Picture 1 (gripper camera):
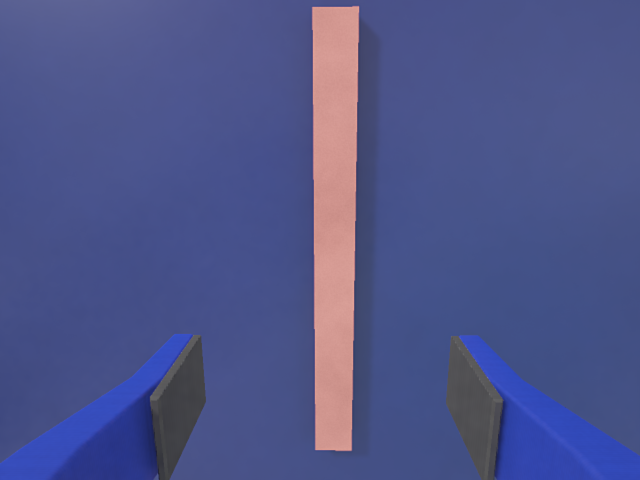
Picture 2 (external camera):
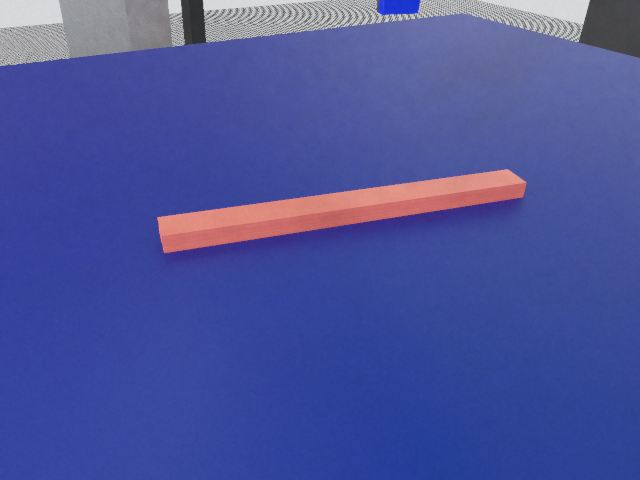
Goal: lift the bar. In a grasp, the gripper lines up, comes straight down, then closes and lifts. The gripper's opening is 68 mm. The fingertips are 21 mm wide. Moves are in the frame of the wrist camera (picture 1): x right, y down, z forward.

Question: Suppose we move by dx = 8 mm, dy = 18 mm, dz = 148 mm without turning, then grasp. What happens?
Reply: It's held firmly, and lifts cleanly.

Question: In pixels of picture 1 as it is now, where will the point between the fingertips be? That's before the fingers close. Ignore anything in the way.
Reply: [333, 323]

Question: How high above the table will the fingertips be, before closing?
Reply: 6 mm

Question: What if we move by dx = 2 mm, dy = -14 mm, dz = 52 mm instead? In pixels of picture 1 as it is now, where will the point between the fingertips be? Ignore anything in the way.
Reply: [329, 293]

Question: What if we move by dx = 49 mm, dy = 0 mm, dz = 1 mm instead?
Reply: [499, 368]

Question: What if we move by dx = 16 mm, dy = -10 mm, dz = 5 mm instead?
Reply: [380, 330]

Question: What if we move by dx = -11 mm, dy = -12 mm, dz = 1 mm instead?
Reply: [285, 326]

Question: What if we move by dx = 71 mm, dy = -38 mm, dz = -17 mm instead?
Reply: [627, 230]

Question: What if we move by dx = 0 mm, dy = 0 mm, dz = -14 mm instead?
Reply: [326, 388]
